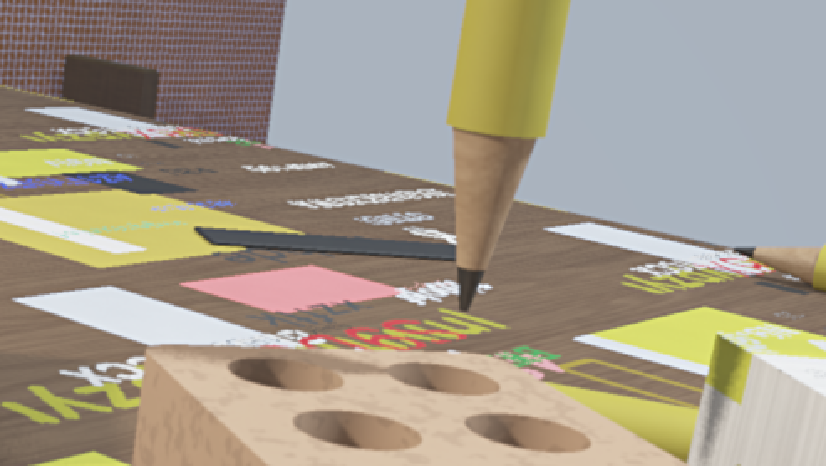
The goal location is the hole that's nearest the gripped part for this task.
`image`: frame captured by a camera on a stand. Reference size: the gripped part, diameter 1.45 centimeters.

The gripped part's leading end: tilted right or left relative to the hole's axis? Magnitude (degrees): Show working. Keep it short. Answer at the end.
Leading end at [463, 310]
30 mm back along its center line: [499, 109]
If it were straight, that would be at [499, 109]
The difference has a component of 0.0 px left
At about 7.01 px/mm, that's 0.0 / 7.01 = 0.0 mm
Its upper end leans asin(0.0 / 30) = 0° that way
Final answer: 0 deg

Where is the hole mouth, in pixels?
[442, 378]

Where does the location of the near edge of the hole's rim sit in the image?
[440, 392]

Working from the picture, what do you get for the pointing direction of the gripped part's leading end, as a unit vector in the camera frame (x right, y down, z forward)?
[-0.11, 0.94, 0.31]

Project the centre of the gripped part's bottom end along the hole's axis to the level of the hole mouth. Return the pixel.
[451, 379]
